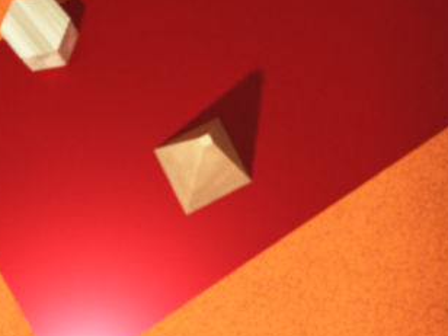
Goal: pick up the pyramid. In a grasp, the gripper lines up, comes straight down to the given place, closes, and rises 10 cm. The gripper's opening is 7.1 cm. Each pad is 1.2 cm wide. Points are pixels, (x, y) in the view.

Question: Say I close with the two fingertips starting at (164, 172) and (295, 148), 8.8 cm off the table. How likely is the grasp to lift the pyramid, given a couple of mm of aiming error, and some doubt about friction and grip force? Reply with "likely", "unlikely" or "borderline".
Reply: borderline
